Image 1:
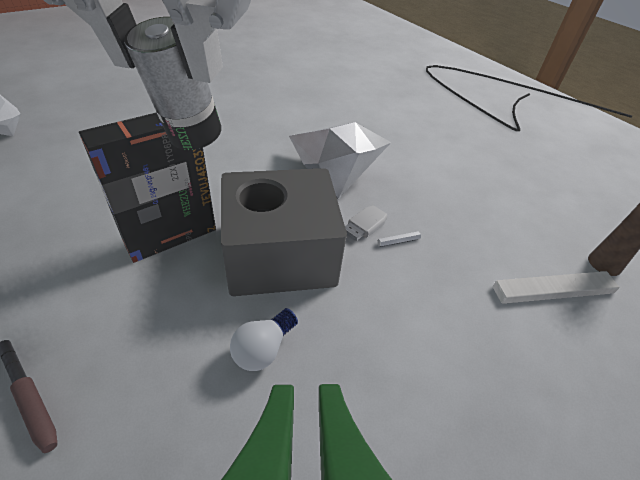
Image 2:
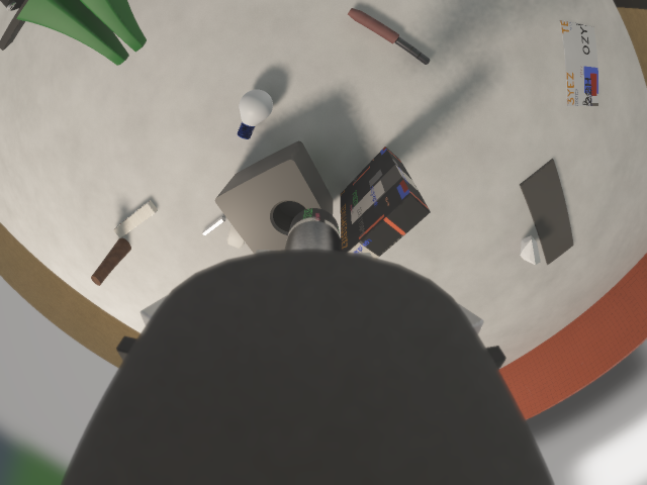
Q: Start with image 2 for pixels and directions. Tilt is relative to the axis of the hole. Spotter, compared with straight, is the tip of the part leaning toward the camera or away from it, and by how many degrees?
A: Away from the camera, 12°

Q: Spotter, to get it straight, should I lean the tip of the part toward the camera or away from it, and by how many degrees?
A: Toward the camera, 12°

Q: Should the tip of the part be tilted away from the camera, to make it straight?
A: No

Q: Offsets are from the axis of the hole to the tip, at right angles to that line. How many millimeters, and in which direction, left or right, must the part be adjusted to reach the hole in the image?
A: 16 mm, left

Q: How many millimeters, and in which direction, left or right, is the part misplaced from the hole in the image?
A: 16 mm, right

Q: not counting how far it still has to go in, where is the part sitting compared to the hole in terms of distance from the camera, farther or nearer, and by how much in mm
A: nearer, 30 mm

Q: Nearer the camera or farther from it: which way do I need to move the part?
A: Farther from it.
